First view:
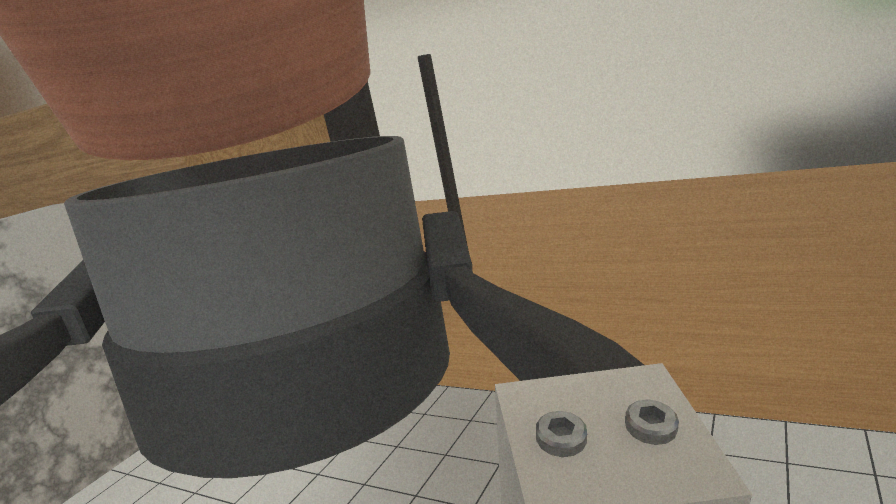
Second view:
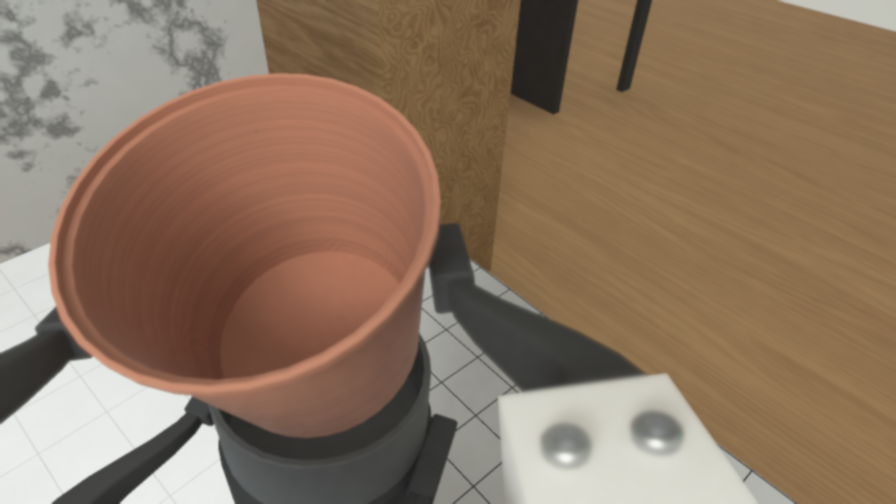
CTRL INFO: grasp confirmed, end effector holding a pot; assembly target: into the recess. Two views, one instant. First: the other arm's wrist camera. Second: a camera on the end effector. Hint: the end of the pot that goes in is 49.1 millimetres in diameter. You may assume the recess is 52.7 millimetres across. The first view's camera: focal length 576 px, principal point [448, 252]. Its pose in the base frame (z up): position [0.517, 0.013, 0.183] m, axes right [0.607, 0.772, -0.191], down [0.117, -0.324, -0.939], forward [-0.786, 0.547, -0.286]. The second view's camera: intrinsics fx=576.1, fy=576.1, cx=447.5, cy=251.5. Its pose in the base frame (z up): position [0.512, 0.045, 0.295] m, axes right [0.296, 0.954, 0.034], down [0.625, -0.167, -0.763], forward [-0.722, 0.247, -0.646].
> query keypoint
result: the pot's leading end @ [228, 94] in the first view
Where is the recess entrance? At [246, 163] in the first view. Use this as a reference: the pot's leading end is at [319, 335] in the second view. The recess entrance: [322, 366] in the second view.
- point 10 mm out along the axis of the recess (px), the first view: [231, 106]
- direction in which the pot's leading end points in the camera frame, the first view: [0.12, 0.81, 0.57]
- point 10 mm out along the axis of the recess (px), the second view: [319, 340]
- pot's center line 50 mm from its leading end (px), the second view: [255, 218]
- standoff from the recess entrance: 12.0 mm
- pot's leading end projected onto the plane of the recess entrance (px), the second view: [322, 366]
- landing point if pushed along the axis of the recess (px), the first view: [246, 163]
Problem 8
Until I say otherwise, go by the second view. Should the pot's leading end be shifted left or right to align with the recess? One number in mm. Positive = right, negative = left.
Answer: 0.0
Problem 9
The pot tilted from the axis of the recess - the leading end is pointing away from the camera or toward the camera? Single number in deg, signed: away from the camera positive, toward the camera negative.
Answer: 17
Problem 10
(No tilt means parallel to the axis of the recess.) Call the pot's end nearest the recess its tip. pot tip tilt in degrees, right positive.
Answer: 10
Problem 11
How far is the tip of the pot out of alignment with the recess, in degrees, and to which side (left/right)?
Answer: 10 degrees, right
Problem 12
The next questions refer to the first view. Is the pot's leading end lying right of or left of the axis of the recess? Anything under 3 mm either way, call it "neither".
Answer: neither
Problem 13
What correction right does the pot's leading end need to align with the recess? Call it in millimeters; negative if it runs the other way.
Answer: 0.0
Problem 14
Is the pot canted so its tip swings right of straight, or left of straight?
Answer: Right
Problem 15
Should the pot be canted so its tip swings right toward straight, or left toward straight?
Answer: Left
